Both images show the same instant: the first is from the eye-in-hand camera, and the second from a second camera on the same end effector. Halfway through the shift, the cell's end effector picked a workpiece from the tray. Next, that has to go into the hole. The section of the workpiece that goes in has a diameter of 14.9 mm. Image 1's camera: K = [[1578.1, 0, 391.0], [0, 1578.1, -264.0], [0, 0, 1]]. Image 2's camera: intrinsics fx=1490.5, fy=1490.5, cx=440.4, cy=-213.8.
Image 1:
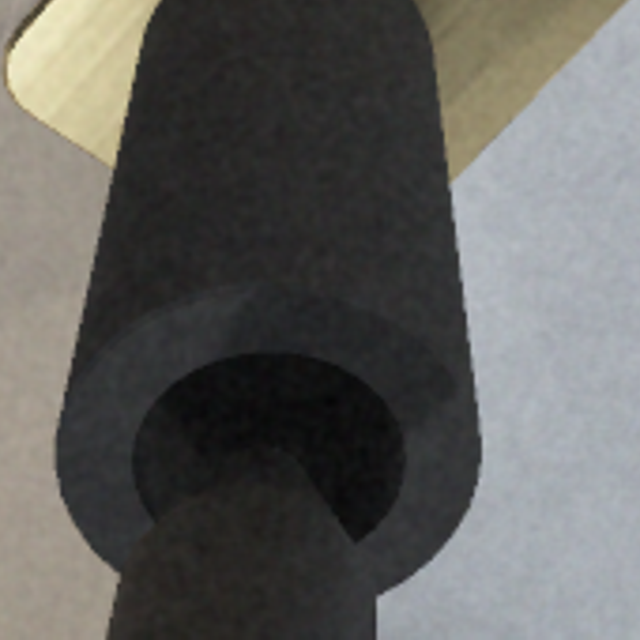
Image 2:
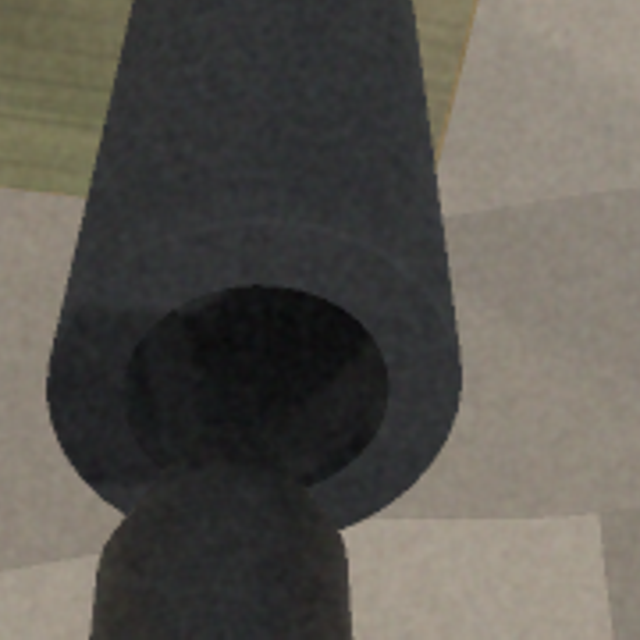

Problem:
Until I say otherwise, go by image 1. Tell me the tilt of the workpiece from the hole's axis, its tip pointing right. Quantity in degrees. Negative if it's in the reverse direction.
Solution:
4
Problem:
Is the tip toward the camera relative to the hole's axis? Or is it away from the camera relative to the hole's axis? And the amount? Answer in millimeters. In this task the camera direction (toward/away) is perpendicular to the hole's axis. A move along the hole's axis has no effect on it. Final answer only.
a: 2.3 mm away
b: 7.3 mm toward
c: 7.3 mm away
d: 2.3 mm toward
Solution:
d
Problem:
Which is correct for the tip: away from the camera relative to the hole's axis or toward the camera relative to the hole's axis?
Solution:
toward
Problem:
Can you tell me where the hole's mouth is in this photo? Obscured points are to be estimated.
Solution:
(269, 463)
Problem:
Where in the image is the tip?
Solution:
(263, 480)
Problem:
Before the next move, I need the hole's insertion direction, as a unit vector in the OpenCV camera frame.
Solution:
[-0.04, -0.33, 0.94]
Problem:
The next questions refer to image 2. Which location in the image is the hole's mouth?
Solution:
(256, 394)
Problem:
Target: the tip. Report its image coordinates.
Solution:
(225, 453)
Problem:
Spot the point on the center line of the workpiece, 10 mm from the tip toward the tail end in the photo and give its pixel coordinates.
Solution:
(223, 589)
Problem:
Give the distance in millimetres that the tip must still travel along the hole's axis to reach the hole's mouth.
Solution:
3.7 mm
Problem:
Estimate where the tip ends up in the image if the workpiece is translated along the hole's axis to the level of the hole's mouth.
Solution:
(228, 410)
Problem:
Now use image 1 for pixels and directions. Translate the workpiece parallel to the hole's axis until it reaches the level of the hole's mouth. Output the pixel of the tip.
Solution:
(265, 435)
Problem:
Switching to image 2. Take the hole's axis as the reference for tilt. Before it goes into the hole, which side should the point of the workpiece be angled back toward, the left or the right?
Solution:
It should be angled back toward the right.
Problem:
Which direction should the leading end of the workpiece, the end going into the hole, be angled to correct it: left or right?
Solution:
right
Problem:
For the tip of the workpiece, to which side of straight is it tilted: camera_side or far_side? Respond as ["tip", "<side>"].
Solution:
["tip", "camera_side"]
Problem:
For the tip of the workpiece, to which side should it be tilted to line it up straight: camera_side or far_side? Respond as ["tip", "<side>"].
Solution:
["tip", "far_side"]
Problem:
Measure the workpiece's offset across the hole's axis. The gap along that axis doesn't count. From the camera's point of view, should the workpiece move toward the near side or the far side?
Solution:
Toward the near side.
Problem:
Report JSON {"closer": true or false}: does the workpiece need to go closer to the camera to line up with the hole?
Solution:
{"closer": true}
